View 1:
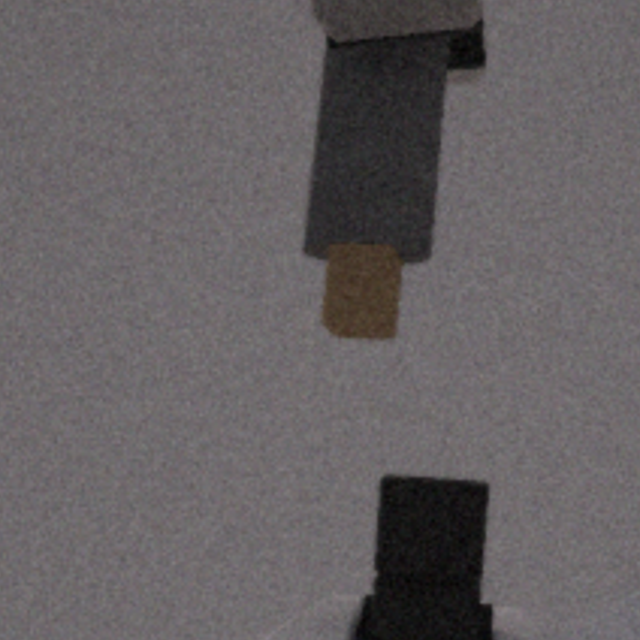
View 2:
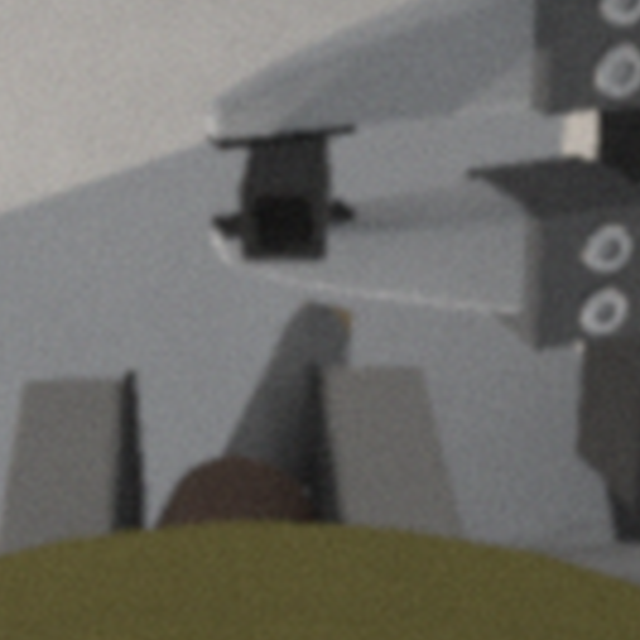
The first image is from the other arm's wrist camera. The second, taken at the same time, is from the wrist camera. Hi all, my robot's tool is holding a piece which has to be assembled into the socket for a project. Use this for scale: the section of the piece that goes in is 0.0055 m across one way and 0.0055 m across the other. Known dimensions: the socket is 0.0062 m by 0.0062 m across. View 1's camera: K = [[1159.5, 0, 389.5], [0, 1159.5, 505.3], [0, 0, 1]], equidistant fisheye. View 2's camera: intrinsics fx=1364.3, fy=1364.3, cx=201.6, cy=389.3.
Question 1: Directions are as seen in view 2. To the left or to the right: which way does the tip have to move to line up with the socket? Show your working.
Tip at [324, 327], socket at [282, 222]
Gap along the axis ≈ 11.9 mm
Pushed straight in, it lands at [327, 283]
Its miss has a component of 51.5 px to the right
Scale that way ≈ 9.33 px/mm
Offset = 51.5 / 9.33 = 5.5 mm
So: Left
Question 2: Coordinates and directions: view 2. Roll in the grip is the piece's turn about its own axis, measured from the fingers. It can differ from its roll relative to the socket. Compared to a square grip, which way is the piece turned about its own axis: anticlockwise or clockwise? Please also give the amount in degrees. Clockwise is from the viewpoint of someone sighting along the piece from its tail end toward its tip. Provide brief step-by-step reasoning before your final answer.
Across its tip, its midline runs from [298, 322] to [351, 332]
Square in the fingers, that would run from [297, 326] to [351, 329]
So it's rolled about 8° clockwise
So: 8° clockwise
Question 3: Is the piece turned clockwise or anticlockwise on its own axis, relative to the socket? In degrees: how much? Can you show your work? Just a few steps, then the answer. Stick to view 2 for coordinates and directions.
Across its tip, its midline runs from [298, 322] to [351, 332]
Matched to the socket, that would run from [297, 326] to [351, 329]
So it's rolled about 9° clockwise
So: 9° clockwise
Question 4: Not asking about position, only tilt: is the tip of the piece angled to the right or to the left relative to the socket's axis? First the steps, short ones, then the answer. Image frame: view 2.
Tip at [324, 327]
30 mm back along its center line: [263, 472]
If it were straight, that would be at [314, 476]
The difference has a component of 51.5 px to the left
At about 12.34 px/mm, that's 51.5 / 12.34 = 4.2 mm
Its tail end leans asin(4.2 / 30) = 8° that way, so its tip points to the right
So: Right
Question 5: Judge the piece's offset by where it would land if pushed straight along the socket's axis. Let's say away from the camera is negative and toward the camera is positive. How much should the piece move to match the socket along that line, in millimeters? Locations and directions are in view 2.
+6.4 mm
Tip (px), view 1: [358, 331]
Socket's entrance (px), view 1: [436, 479]
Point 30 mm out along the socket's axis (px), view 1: [459, 139]
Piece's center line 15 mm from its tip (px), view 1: [375, 163]
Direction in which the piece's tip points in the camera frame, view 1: [-0.09, 0.99, -0.08]
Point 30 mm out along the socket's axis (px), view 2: [263, 337]
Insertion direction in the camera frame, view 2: [0.11, -0.44, 0.89]
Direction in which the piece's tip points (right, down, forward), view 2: [0.24, -0.43, 0.87]
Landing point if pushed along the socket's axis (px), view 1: [348, 475]
